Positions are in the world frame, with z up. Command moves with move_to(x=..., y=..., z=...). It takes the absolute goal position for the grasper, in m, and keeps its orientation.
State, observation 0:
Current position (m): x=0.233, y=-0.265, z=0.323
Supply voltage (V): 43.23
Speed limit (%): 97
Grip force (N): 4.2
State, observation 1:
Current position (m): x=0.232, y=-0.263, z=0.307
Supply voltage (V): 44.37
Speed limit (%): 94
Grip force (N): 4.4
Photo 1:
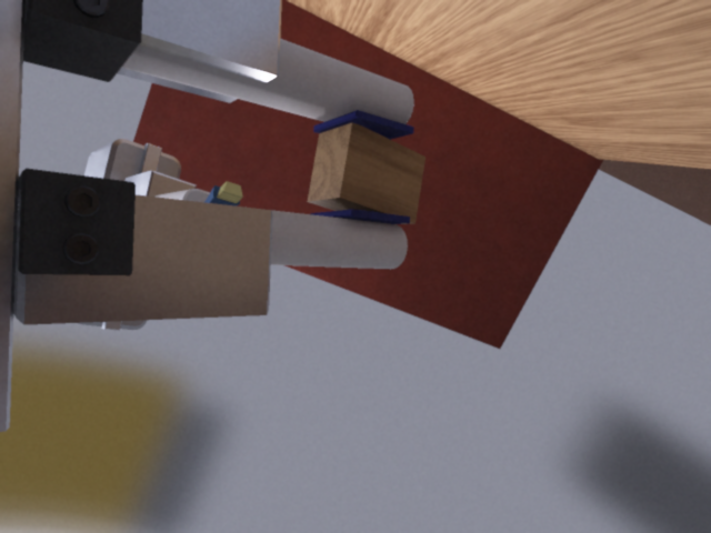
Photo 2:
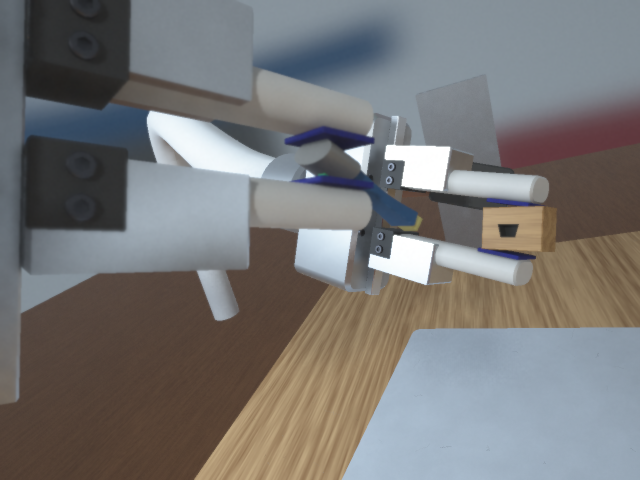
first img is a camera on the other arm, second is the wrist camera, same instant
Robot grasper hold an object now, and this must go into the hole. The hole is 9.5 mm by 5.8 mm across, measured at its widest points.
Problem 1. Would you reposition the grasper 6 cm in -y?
move_to(x=0.232, y=-0.323, z=0.307)
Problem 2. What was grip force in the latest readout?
4.4 N
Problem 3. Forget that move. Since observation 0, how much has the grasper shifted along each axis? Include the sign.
x=-0.001, y=0.002, z=-0.016
